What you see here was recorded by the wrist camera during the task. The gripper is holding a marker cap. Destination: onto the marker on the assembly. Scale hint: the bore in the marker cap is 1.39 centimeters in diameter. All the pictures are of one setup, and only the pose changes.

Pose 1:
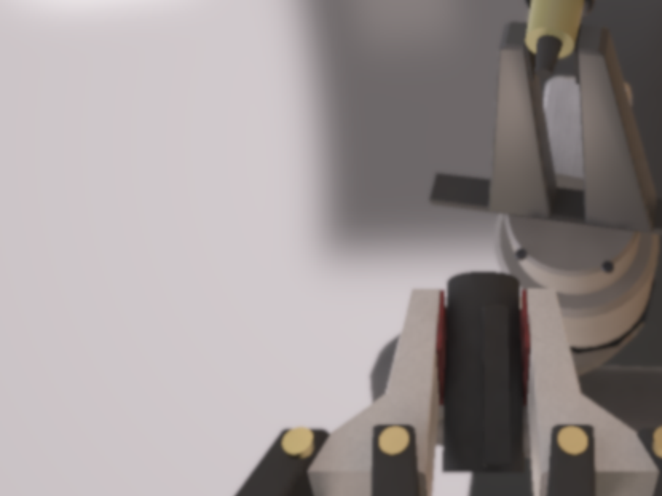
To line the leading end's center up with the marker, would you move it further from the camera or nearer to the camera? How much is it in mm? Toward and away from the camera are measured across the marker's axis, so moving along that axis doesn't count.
nearer, 11.1 mm
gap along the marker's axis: 49.1 mm

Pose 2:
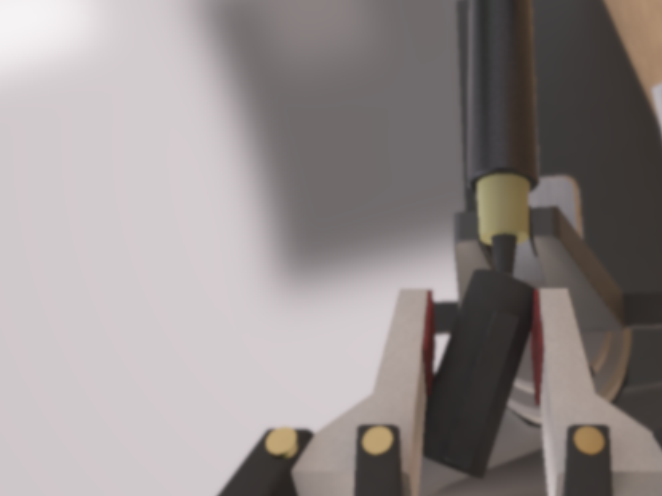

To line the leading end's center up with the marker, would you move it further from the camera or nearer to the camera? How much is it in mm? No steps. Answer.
further, 11.3 mm
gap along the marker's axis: 4.9 mm

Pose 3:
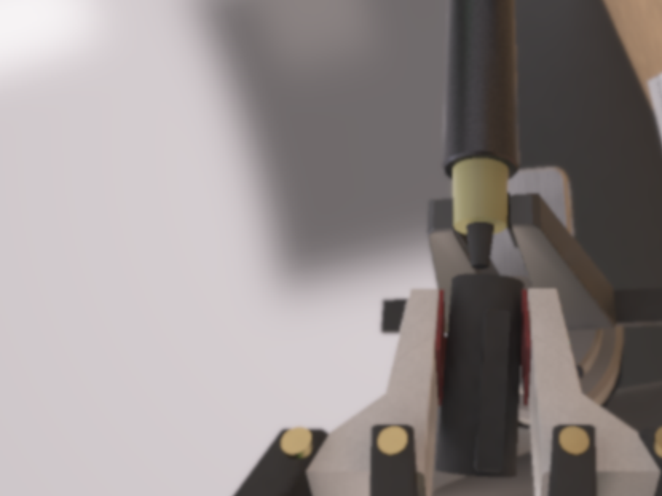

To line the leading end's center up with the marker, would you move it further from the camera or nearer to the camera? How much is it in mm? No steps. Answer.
further, 0.2 mm
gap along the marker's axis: 3.2 mm

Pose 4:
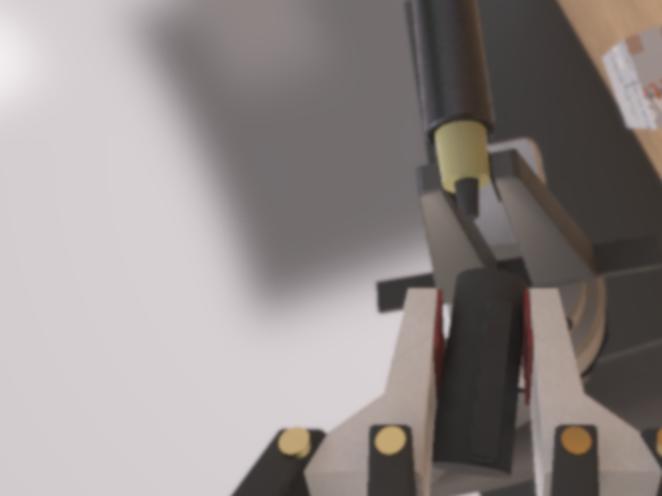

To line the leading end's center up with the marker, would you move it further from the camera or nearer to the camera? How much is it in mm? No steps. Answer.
further, 6.6 mm
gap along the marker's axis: 18.1 mm

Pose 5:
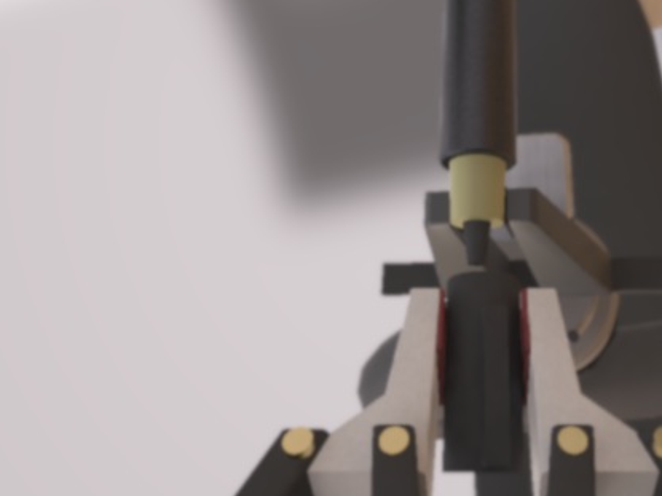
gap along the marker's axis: 3.6 mm

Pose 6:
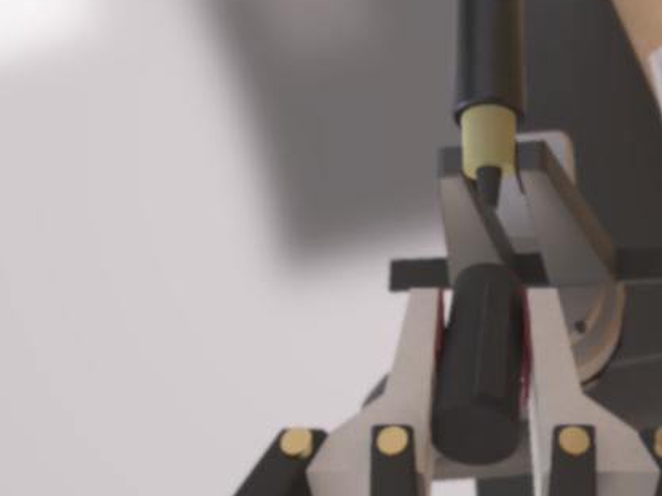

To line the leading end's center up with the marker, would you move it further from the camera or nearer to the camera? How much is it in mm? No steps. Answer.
nearer, 5.4 mm
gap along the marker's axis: 17.5 mm

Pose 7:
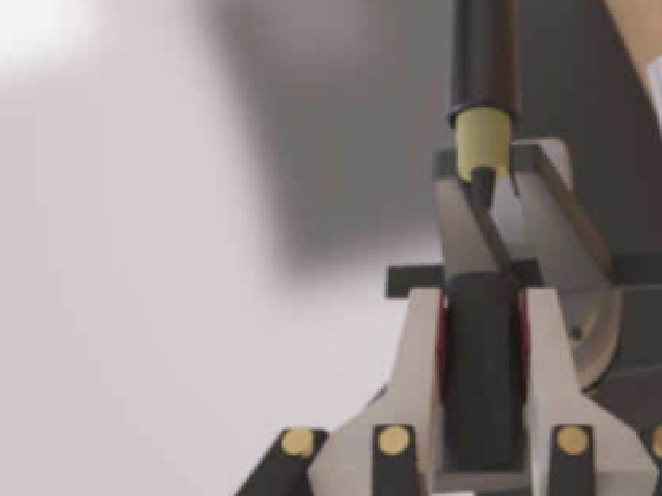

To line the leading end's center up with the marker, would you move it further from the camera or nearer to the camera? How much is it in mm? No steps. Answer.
0.0 mm
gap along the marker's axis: 16.8 mm

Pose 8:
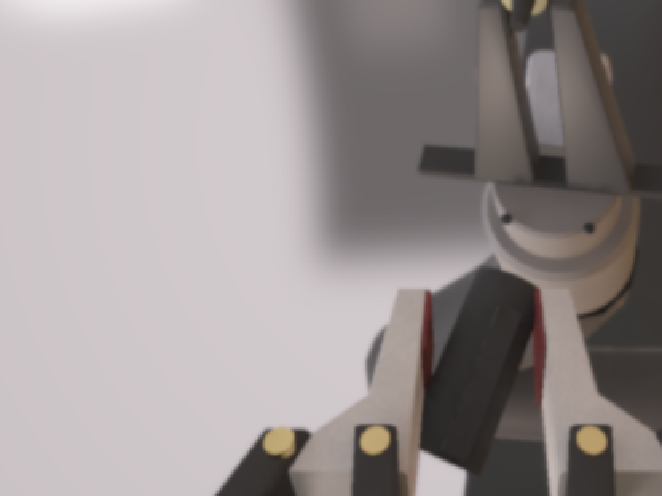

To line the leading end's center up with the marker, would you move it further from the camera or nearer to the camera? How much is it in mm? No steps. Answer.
nearer, 7.5 mm
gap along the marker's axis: 63.9 mm
